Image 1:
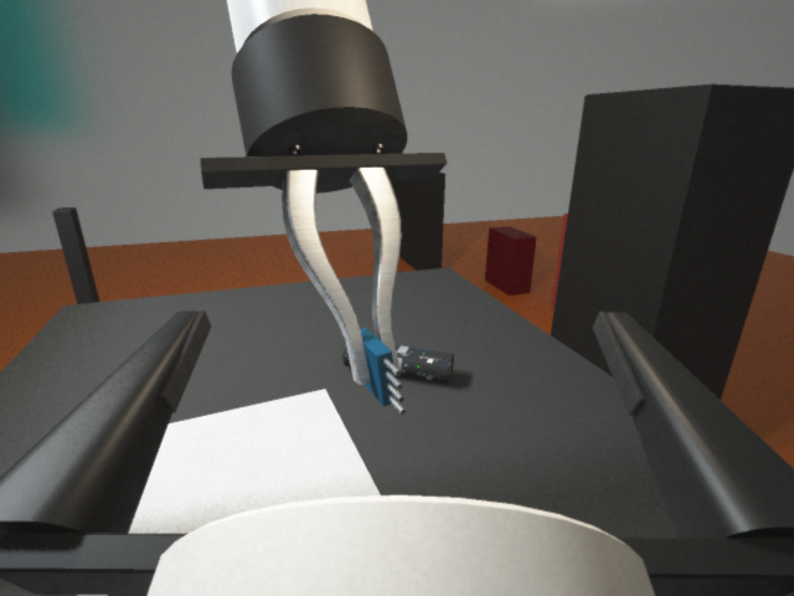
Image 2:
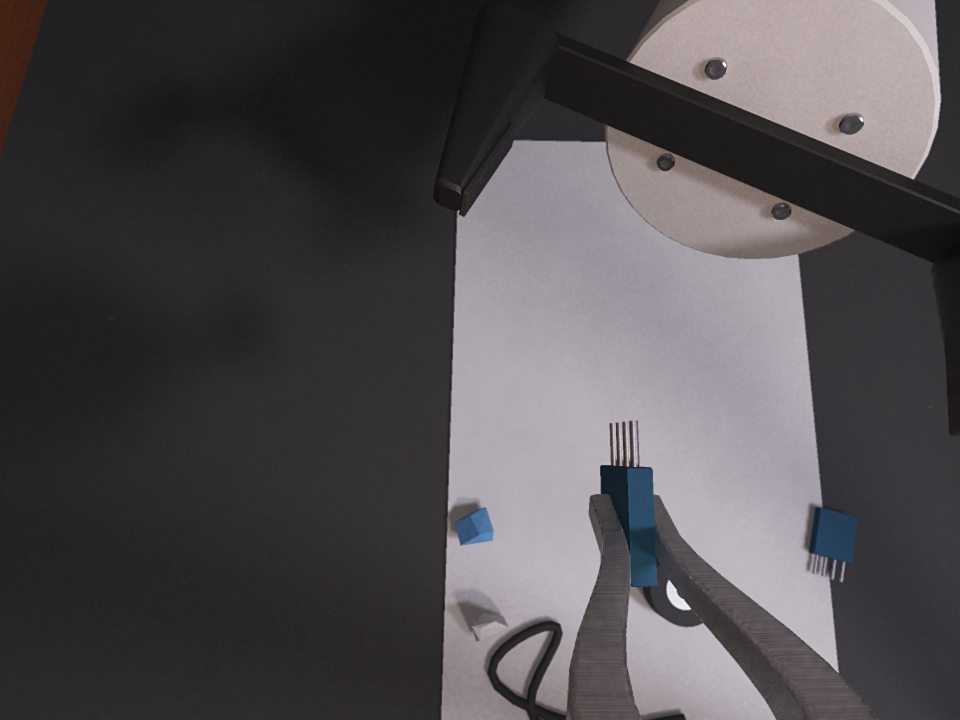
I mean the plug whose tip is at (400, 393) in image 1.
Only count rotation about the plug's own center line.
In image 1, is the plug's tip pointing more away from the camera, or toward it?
toward
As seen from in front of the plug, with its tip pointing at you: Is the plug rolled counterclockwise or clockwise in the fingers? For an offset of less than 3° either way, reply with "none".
counterclockwise
